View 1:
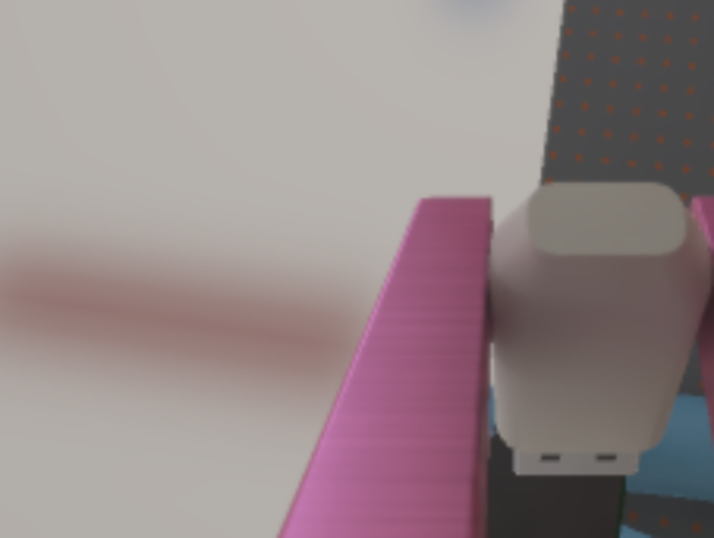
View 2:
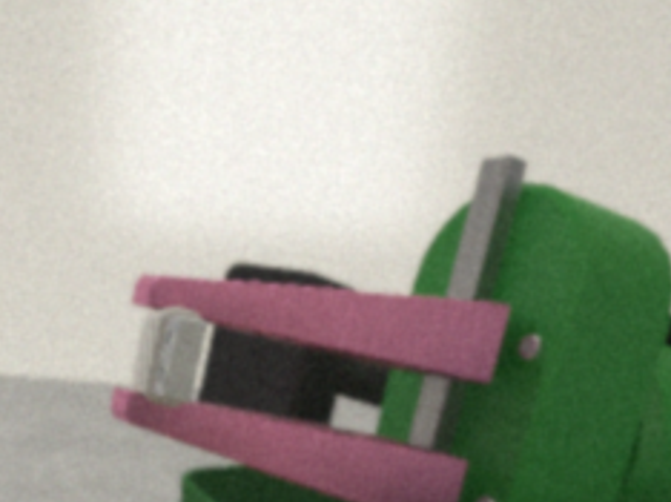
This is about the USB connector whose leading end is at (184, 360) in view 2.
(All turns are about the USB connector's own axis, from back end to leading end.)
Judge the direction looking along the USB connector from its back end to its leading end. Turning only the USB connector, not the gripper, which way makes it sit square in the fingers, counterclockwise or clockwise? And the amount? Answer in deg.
0°
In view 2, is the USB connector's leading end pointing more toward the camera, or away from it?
Toward
